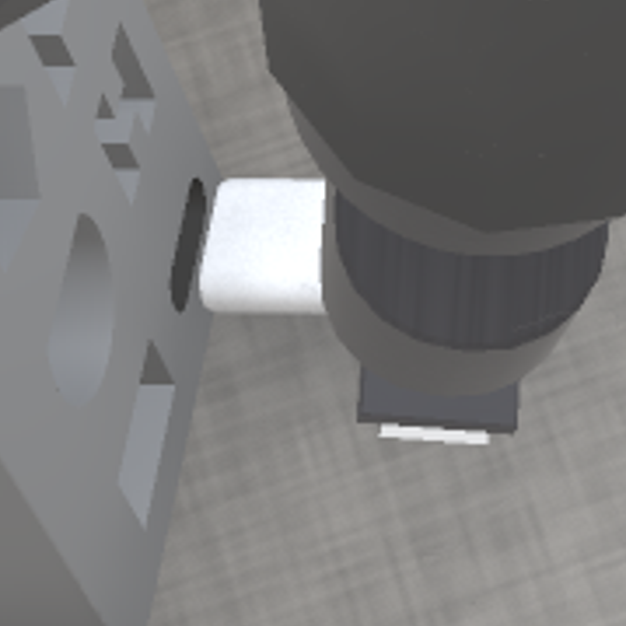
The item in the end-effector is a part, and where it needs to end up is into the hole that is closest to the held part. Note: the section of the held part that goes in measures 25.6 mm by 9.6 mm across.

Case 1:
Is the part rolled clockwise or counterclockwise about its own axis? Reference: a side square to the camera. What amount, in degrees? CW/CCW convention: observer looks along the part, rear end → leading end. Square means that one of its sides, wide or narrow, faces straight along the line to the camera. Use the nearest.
34° clockwise
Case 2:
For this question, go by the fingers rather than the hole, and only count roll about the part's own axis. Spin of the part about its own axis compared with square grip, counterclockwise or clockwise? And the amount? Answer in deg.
20° clockwise
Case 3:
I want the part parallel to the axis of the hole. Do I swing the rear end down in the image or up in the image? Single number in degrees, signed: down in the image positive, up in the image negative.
0
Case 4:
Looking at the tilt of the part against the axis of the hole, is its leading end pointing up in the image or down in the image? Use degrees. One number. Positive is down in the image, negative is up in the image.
0
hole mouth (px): x=188, y=244
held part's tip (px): x=216, y=244
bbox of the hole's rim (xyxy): [170, 177, 205, 311]
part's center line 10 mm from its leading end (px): x=273, y=245
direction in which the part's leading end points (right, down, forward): [-1.00, -0.02, 0.08]
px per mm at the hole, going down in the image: 5.8
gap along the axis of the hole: 4.9 mm
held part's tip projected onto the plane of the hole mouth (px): x=188, y=244
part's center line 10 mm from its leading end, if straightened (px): x=273, y=245
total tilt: 0°
